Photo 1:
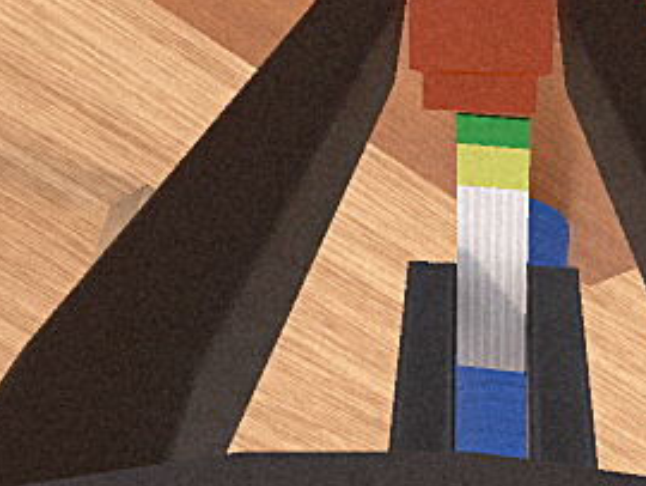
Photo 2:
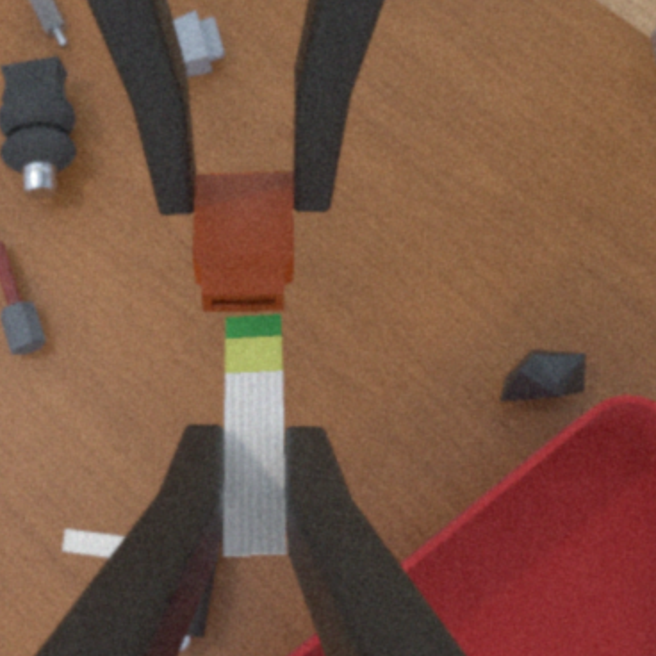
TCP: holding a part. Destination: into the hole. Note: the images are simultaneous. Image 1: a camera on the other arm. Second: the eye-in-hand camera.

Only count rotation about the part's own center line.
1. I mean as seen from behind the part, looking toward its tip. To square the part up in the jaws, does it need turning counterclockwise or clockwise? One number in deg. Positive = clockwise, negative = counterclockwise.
6

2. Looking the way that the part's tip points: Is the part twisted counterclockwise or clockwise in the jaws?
Counterclockwise
